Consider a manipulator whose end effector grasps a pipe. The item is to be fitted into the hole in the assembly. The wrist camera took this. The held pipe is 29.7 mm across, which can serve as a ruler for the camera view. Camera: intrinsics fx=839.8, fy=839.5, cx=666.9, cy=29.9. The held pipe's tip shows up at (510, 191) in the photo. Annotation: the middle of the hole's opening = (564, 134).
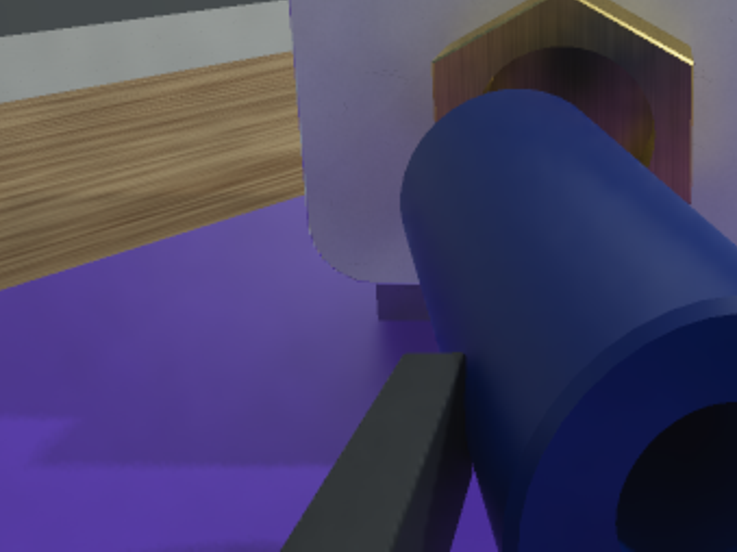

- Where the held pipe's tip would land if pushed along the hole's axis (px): (531, 140)
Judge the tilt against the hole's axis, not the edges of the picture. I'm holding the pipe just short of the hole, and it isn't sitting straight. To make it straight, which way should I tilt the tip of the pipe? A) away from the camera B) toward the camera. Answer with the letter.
B
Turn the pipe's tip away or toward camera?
toward
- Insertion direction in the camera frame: [-0.02, -0.21, 0.98]
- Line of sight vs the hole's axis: 20.0°
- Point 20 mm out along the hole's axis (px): (550, 181)
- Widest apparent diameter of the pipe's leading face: 219 px
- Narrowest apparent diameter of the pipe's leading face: 192 px
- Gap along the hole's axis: 21.1 mm
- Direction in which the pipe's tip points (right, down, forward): [-0.40, -0.18, 0.90]
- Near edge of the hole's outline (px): (593, 51)
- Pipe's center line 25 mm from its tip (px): (561, 269)
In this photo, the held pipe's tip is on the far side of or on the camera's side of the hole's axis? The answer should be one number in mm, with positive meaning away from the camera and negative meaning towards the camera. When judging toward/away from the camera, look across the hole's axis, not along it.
+2.7
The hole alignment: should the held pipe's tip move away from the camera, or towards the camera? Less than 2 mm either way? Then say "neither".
Towards
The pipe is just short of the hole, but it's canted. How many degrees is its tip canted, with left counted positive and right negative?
+20.3°
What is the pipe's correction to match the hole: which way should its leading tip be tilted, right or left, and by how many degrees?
Right, 20.3 degrees
